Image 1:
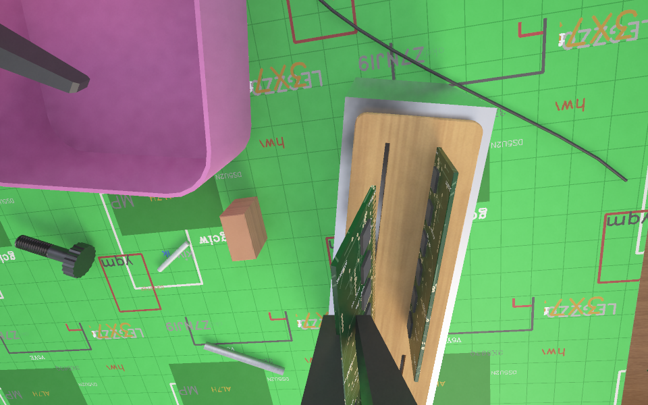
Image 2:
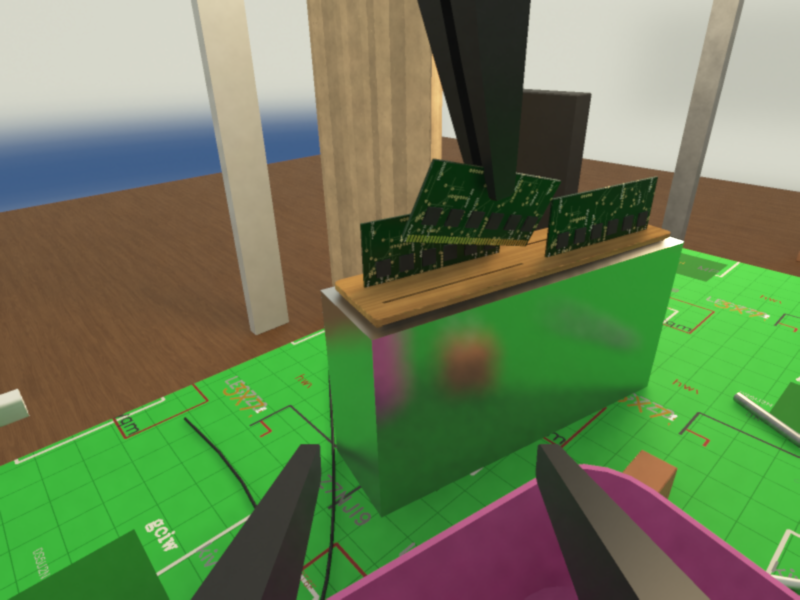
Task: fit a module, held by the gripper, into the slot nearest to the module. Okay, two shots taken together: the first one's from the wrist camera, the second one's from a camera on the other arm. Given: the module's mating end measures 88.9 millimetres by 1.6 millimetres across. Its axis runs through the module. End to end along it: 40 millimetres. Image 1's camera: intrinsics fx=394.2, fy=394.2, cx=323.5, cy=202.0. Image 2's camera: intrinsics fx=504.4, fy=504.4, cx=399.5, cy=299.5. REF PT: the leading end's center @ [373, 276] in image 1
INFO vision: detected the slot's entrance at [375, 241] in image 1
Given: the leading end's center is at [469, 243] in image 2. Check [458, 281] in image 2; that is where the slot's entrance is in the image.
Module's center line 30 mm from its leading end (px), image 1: [350, 336]
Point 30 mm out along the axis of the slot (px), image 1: [376, 277]
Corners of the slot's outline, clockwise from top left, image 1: [384, 147], [389, 147], [368, 319], [364, 318]
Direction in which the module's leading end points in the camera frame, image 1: [0.36, -0.57, 0.74]
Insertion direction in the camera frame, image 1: [0.11, -0.36, 0.92]
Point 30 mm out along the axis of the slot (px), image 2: [459, 226]
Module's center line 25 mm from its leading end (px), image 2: [490, 199]
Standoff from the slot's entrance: 20 mm
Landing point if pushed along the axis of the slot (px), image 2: [467, 279]
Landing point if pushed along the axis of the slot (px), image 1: [373, 252]
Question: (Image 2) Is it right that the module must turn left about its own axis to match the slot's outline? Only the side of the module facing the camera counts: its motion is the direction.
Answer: Yes
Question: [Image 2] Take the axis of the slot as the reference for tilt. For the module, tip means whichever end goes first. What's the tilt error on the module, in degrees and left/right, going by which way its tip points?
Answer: 21.6° left
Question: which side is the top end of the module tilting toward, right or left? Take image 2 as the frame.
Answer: right
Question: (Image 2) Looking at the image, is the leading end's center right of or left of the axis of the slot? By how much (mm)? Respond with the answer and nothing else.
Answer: Right, 5 mm
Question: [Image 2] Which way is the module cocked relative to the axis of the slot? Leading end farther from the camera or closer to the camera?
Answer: Farther
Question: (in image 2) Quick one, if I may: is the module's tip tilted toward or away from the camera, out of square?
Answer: Away
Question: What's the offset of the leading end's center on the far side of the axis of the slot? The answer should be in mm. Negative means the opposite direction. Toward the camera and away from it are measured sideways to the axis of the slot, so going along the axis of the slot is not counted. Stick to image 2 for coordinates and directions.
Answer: 3
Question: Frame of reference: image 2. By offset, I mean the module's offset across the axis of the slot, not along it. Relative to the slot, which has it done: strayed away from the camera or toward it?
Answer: away
